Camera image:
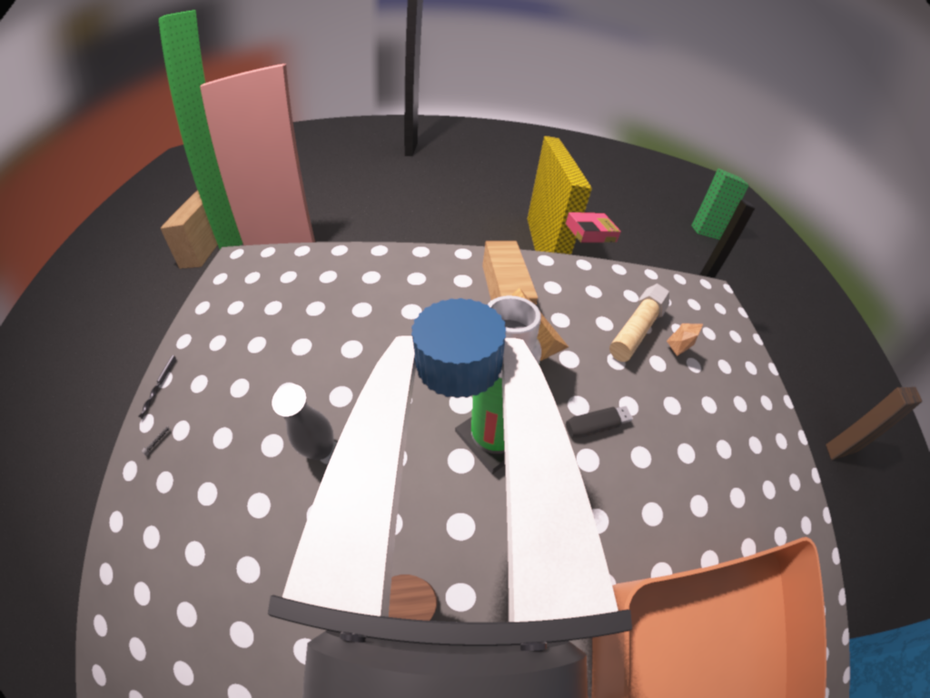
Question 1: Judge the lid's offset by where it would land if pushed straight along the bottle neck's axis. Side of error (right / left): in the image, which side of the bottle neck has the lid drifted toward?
Left

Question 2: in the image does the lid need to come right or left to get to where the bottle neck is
right

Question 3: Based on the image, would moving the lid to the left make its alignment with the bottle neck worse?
Yes

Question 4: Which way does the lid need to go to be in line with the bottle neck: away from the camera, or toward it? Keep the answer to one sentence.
It needs to go away from the camera.

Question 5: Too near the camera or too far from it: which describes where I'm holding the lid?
Too near the camera.
